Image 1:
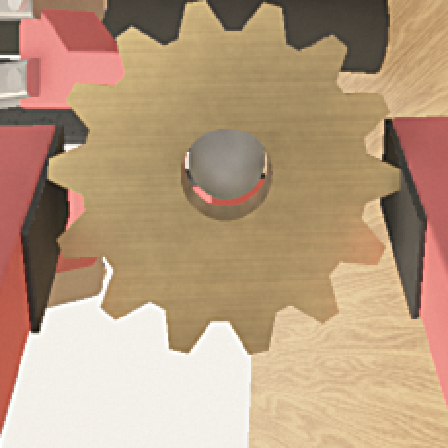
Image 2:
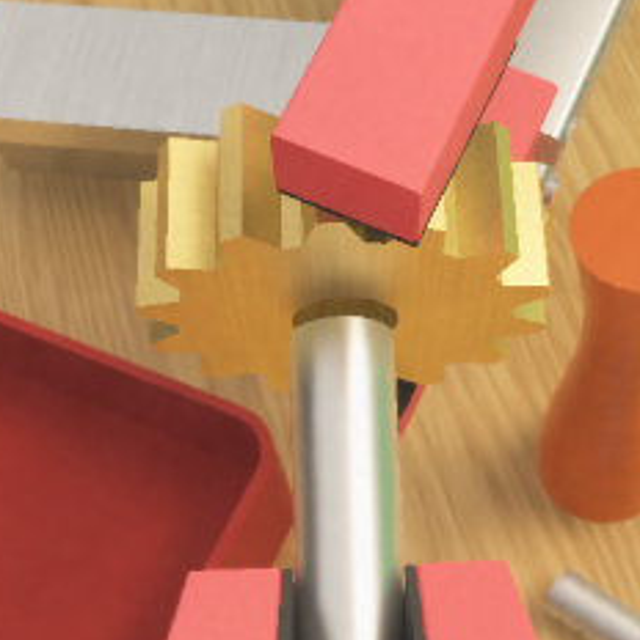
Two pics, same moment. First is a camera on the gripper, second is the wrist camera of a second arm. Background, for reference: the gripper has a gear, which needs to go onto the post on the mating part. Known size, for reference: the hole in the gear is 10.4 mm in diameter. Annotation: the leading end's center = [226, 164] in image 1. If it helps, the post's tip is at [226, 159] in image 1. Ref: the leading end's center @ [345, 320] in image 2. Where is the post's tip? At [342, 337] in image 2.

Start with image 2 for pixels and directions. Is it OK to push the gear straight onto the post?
Yes. It's lined up and straight, so guide it straight on.
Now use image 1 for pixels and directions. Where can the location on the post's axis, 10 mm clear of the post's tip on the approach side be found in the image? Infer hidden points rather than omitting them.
[226, 166]
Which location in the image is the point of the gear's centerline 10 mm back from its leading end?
[226, 171]
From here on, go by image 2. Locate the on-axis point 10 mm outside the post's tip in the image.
[339, 246]
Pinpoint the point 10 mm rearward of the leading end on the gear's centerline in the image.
[342, 230]
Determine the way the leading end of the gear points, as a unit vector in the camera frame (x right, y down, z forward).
[0.04, 0.92, -0.38]
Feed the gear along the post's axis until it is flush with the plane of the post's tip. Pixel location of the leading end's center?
[346, 337]
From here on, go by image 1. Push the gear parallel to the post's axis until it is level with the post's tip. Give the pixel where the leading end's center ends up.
[226, 162]
